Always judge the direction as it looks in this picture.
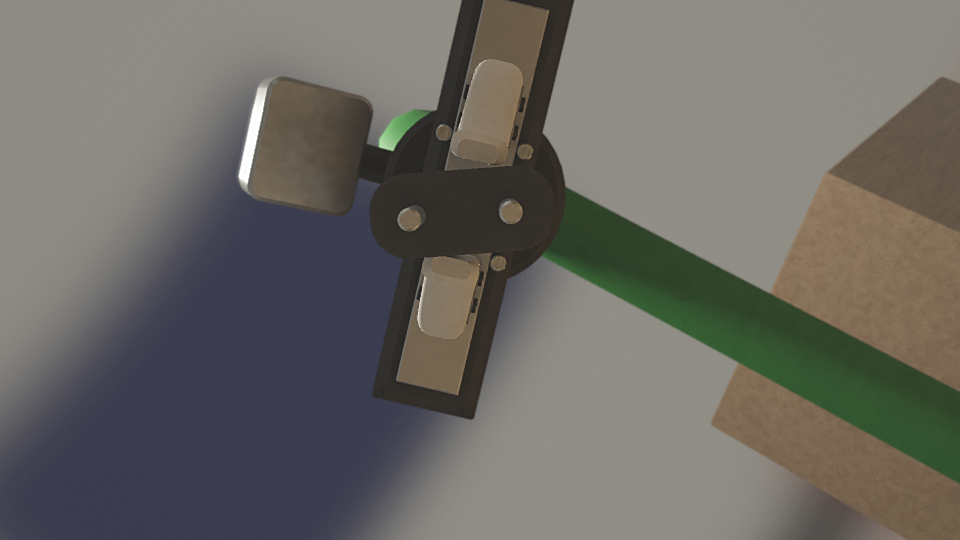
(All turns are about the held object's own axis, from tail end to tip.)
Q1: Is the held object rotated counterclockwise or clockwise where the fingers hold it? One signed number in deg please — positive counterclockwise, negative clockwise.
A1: 17
